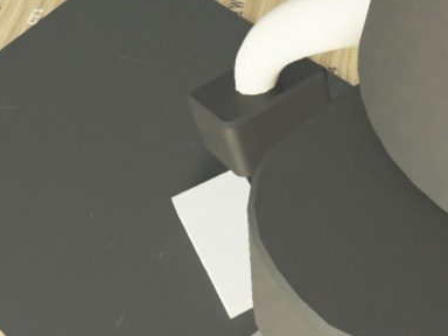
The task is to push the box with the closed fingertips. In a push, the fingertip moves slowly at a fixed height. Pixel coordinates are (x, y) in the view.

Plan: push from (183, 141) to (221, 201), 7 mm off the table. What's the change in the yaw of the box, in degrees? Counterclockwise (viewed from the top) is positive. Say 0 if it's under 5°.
0
